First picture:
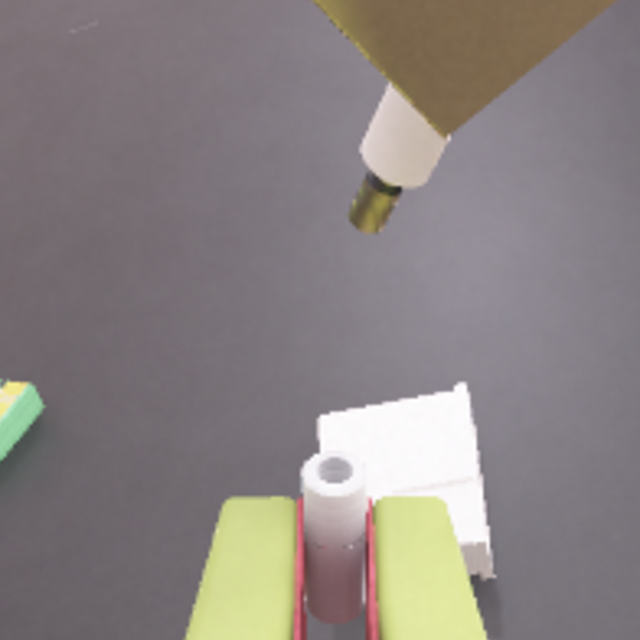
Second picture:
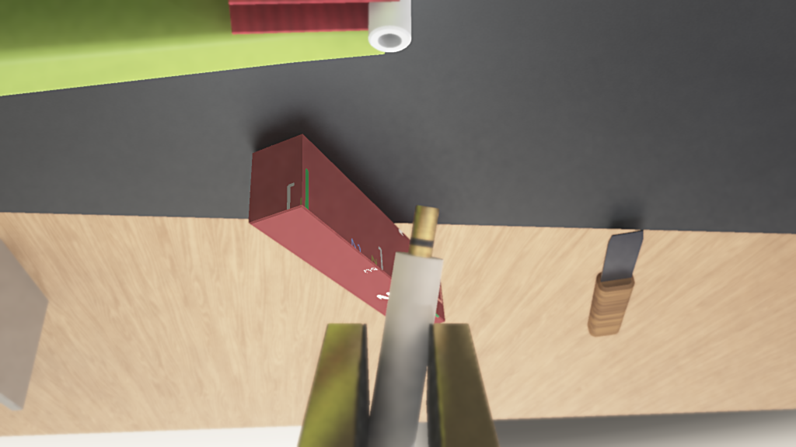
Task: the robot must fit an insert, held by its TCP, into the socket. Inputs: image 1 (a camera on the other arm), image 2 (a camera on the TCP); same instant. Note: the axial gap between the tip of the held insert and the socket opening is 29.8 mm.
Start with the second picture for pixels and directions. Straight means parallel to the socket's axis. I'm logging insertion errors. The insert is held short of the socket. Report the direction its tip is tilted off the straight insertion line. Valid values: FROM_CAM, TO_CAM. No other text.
TO_CAM
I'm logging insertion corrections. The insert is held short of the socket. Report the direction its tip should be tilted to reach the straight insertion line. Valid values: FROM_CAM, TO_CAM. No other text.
FROM_CAM
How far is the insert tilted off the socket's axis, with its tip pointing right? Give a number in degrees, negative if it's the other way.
9
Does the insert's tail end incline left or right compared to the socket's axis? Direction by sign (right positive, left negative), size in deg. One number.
-9
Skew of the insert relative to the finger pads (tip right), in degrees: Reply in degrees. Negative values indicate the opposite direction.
9
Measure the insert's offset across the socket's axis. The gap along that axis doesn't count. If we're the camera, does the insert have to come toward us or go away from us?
toward us
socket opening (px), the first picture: (334, 470)
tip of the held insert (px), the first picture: (365, 220)
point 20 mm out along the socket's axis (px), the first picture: (334, 337)
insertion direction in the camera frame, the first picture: [0.00, 0.69, 0.72]
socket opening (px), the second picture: (389, 40)
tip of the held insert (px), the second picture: (427, 206)
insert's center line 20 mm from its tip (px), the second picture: (409, 322)
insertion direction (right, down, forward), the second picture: [0.00, -0.95, 0.31]
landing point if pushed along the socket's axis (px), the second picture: (425, 56)
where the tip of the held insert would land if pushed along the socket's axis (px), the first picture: (362, 427)
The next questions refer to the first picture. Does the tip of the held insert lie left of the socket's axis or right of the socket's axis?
right
